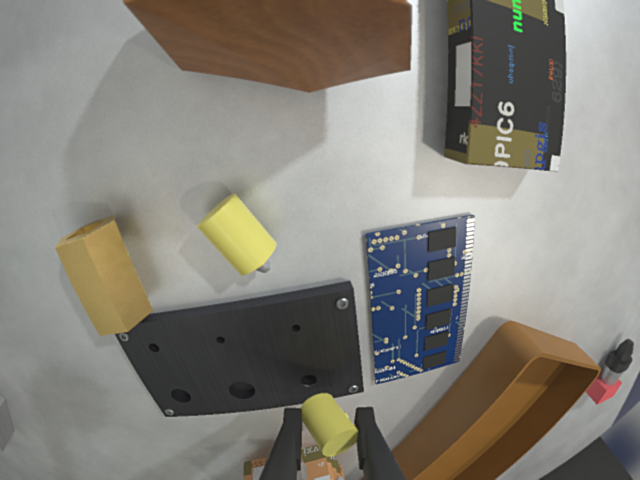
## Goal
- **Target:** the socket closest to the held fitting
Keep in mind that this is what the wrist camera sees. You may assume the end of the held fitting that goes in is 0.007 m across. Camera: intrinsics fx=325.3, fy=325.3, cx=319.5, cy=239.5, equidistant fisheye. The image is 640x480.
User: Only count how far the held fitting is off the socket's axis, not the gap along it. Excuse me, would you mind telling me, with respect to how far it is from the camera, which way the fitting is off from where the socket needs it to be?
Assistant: Too far from the camera
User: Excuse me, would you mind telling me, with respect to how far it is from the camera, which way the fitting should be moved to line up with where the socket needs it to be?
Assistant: Nearer the camera
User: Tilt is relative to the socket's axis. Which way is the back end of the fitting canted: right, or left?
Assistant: It's canted right.
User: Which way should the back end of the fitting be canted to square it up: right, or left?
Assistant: It should be canted left.
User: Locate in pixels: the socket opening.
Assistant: (308, 380)
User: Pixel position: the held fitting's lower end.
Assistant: (310, 398)
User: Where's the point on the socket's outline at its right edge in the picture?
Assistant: (316, 379)
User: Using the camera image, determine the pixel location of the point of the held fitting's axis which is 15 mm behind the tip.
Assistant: (325, 420)
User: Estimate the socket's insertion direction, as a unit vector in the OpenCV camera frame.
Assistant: [-0.12, -0.37, 0.92]
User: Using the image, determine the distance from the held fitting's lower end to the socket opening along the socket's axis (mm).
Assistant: 8.3
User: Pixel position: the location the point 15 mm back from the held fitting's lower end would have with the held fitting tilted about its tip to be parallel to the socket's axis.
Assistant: (314, 423)
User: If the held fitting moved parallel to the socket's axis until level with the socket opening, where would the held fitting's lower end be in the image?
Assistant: (309, 386)
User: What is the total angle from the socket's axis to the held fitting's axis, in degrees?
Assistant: 20
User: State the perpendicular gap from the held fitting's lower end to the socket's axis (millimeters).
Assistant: 4.1
